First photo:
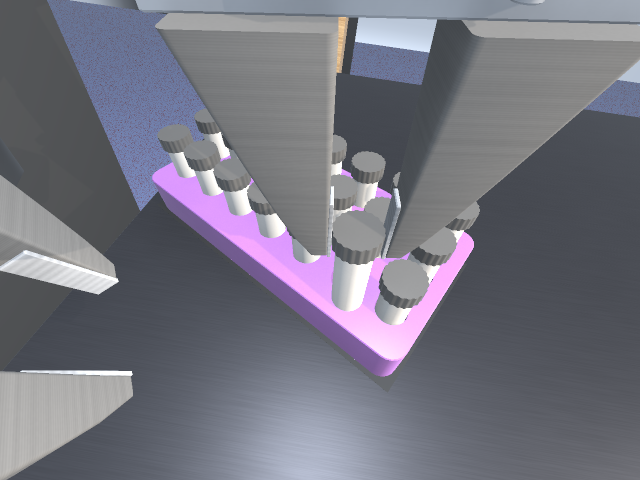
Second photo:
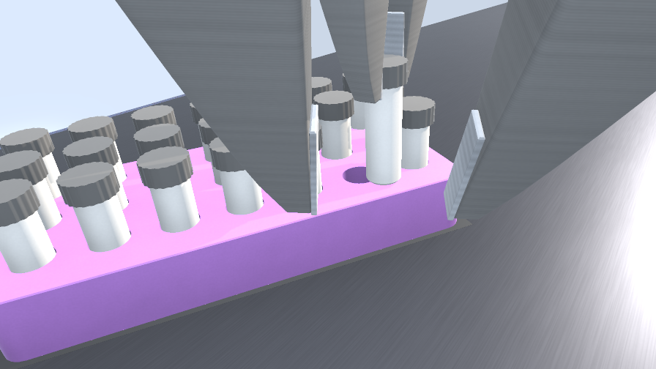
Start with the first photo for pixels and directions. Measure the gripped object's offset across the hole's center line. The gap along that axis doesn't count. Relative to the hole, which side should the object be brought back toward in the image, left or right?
Left

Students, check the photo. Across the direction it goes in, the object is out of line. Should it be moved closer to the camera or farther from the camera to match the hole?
Farther

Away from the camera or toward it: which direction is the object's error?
Toward the camera.
